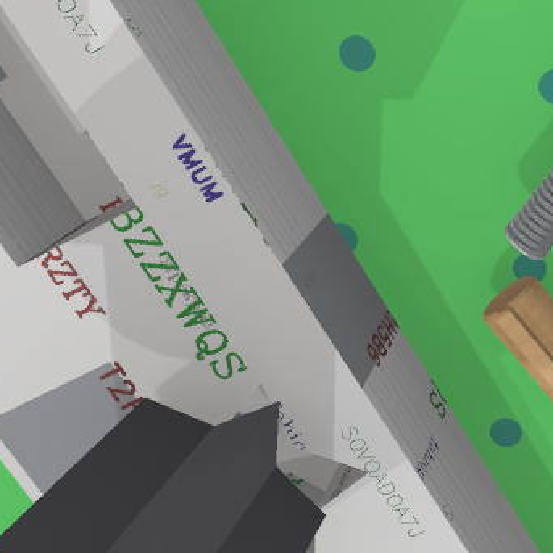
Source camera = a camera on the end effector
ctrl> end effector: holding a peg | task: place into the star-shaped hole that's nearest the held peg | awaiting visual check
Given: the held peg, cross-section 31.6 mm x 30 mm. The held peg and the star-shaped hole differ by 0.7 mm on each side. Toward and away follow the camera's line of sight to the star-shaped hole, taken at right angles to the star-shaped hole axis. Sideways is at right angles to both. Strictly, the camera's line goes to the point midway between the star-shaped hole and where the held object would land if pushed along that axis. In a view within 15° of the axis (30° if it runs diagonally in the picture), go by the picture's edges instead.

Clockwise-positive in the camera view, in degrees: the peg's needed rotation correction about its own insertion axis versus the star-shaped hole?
-28°
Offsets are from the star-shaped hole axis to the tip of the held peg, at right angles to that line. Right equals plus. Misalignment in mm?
-4.8 mm
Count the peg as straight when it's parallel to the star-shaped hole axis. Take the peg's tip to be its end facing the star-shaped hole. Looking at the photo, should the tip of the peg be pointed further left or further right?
It should be pointed further left.
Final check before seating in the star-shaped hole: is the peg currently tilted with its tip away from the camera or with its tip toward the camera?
It is tilted with its tip 2° away from the camera.
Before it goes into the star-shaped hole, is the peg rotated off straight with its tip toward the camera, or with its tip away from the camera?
It's rotated with its tip away from the camera.
